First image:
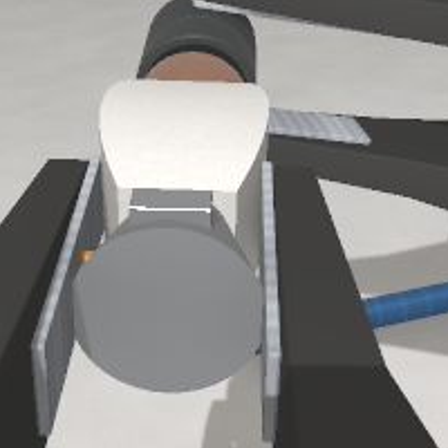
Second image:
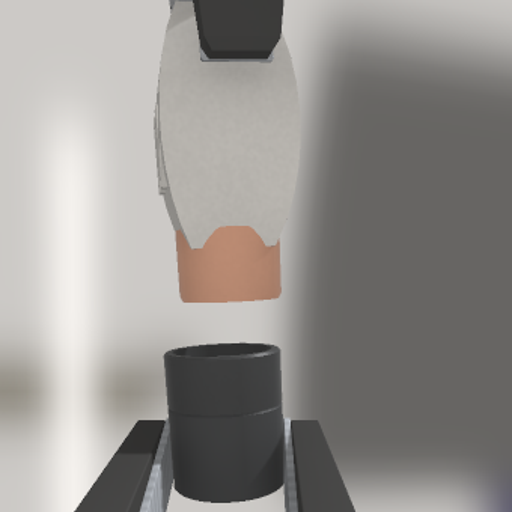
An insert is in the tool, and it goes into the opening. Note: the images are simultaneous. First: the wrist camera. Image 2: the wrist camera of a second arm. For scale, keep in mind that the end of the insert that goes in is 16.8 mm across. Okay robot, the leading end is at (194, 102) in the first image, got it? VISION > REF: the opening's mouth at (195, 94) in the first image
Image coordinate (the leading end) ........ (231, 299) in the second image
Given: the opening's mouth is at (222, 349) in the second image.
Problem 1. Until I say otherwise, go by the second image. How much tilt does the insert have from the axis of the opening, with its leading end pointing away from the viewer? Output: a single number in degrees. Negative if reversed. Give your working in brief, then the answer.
If it were straight, the insert would be seen about 87° from end-on
It's seen about 87° from end-on
Its rear end leans 87 - 87 = 0°
=> 0
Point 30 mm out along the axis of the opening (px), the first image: (185, 179)
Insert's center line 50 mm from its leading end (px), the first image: (171, 281)
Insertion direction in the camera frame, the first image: [0.01, -0.49, 0.87]
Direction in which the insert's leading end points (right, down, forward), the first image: [0.01, -0.49, 0.87]
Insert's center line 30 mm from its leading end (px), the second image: (220, 99)
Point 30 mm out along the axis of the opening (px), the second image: (210, 157)
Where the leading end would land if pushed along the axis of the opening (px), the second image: (233, 349)
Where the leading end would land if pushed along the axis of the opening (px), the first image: (196, 83)
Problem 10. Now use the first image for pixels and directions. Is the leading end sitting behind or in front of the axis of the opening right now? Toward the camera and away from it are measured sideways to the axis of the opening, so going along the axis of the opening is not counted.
In front
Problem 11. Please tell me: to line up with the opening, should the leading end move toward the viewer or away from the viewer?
Away
